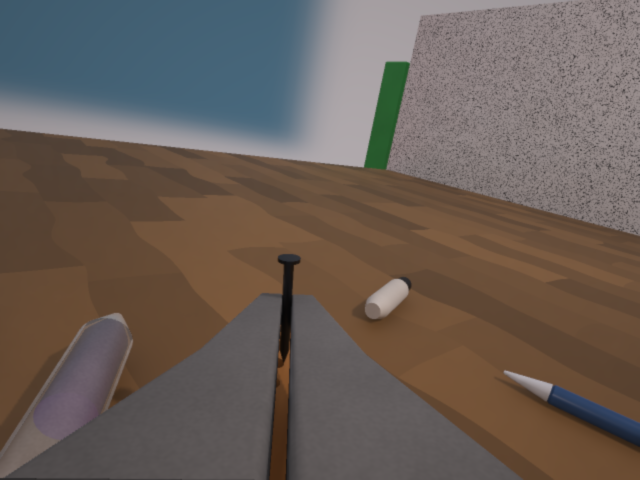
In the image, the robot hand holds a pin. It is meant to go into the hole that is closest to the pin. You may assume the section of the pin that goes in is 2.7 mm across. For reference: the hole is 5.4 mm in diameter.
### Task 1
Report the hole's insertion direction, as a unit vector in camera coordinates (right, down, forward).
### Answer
[-0.18, 0.95, 0.27]
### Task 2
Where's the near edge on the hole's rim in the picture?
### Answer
[273, 368]
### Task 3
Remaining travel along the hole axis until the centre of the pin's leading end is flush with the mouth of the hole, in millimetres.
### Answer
1.1 mm
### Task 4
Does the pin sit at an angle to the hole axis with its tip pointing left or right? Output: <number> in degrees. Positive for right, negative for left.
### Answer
6
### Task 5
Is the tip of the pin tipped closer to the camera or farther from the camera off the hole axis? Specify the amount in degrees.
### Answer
farther, 1°
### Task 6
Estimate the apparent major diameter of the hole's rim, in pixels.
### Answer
19 px
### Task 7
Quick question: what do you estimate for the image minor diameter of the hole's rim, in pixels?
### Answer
11 px
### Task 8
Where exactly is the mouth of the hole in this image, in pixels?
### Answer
[274, 362]
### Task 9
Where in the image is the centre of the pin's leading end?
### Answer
[283, 362]
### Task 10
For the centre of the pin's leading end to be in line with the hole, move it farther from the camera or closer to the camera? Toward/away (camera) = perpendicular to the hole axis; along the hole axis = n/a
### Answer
farther
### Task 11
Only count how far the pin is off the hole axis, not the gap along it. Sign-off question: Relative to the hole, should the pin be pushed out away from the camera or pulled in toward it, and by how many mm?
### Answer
Out away from the camera, 1.0 mm
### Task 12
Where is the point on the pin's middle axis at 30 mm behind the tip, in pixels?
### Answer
[289, 261]
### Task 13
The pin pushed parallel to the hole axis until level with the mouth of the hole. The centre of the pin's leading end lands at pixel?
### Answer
[283, 365]
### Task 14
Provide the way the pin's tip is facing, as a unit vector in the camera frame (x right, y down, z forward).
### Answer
[-0.07, 0.96, 0.29]
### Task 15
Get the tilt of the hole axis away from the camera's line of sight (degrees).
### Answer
56°
